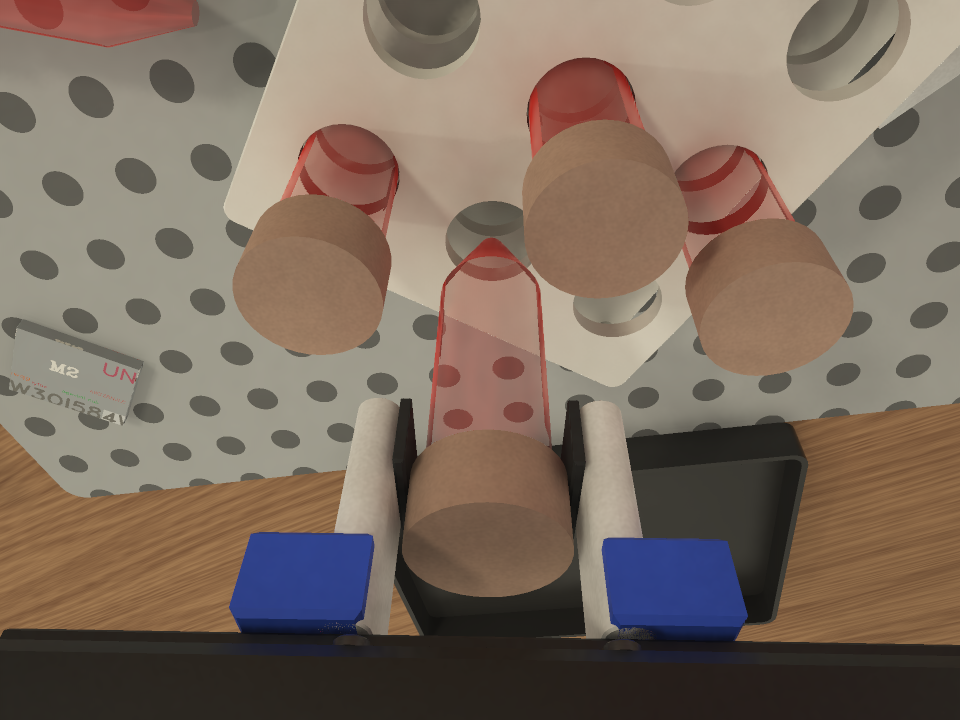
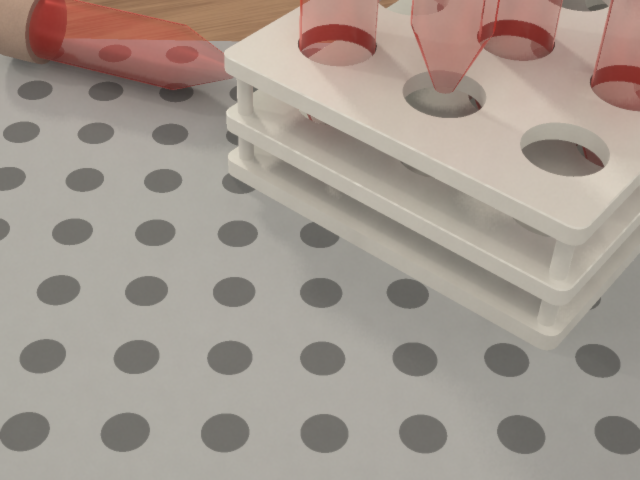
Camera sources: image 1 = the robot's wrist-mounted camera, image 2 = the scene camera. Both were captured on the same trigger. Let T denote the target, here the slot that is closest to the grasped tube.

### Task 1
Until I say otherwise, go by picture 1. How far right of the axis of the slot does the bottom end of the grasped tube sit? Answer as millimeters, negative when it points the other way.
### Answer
-0.2
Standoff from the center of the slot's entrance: 2.0 mm
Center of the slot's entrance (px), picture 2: [444, 93]
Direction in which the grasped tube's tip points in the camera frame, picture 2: [-0.03, 0.74, 0.67]
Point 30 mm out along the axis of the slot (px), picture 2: [456, 1]
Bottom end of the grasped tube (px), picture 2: [444, 88]
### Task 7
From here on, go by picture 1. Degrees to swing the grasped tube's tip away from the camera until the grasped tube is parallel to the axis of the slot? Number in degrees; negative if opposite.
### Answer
0.0
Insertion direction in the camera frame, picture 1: [0.02, -0.68, 0.73]
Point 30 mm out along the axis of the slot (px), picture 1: [491, 316]
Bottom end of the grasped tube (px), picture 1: [491, 247]
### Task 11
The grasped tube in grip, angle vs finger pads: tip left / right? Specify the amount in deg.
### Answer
0.0°
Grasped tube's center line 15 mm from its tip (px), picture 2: [450, 43]
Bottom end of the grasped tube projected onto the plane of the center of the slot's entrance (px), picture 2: [443, 93]
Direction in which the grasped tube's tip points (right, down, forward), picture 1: [0.02, -0.68, 0.73]
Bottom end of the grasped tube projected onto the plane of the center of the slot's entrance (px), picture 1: [491, 243]
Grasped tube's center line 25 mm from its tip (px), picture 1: [490, 308]
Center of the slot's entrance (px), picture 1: [492, 242]
